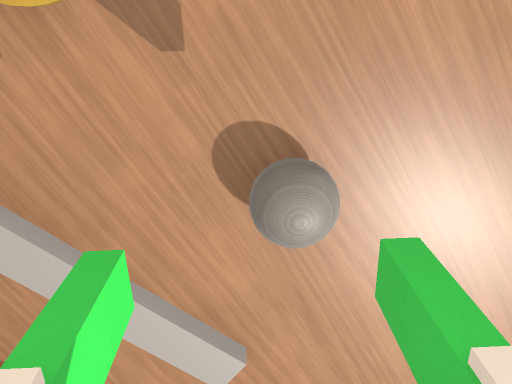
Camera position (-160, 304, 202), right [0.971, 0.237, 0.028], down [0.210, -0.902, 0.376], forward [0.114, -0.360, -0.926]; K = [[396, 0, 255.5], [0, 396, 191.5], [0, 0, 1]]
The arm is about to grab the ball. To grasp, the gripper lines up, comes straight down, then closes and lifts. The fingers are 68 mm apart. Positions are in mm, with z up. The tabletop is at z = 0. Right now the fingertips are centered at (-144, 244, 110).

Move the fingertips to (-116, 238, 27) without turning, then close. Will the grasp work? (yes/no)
yes
